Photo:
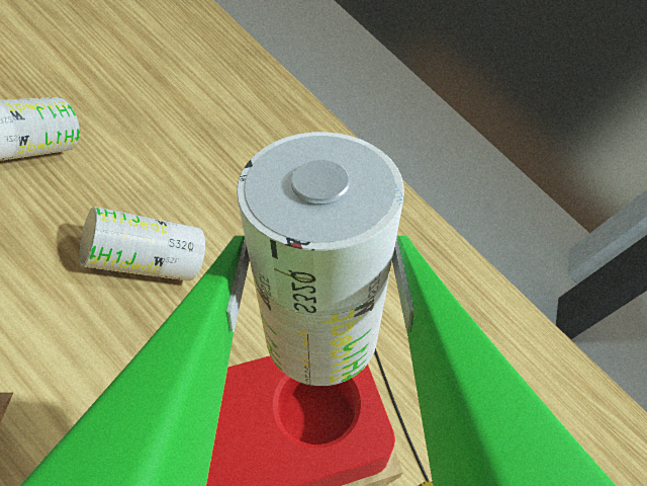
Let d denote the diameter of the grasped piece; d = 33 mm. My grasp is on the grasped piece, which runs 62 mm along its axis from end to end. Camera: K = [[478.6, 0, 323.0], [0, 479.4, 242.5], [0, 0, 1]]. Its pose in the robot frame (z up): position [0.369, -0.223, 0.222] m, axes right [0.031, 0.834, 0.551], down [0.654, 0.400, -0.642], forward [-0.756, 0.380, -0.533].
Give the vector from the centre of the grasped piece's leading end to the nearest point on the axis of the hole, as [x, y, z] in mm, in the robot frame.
[-7.1, -2.4, 0.0]

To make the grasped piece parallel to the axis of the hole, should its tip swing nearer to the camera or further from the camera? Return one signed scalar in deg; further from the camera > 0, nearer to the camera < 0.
0

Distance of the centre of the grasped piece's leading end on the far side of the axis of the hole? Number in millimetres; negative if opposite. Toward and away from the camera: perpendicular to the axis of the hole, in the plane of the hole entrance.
-7

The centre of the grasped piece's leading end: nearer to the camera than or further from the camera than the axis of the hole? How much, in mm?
Nearer, 7 mm

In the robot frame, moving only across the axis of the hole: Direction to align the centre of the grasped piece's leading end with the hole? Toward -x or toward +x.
-x

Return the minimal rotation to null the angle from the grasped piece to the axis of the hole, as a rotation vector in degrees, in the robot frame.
[0, 0, 0]

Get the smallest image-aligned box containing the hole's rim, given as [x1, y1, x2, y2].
[277, 365, 356, 442]

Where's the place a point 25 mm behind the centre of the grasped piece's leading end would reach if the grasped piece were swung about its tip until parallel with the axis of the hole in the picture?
[321, 285]

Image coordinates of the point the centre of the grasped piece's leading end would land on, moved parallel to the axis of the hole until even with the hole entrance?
[322, 419]
